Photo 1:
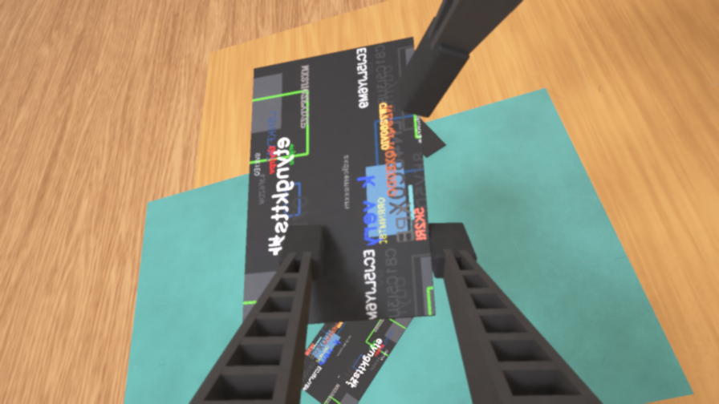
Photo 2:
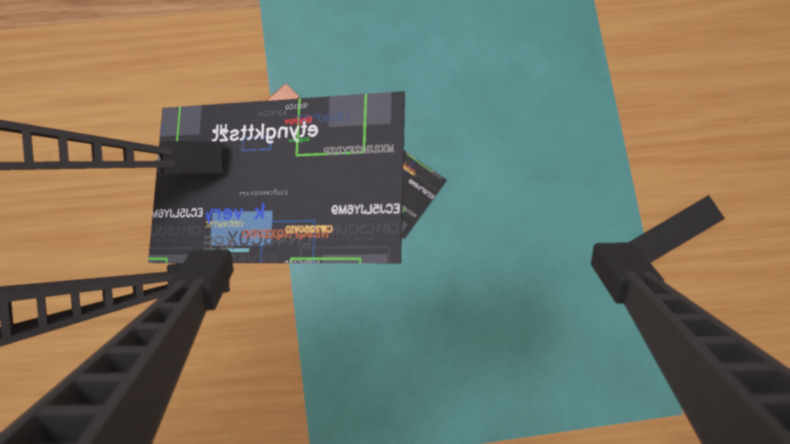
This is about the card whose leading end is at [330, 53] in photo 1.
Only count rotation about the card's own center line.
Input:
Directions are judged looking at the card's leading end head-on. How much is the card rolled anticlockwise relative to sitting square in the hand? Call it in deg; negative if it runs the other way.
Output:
-15

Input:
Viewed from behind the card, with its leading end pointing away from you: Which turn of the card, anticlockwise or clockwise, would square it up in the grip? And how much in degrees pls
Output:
Clockwise, 15°

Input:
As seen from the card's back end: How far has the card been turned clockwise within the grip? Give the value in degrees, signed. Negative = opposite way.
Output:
-15
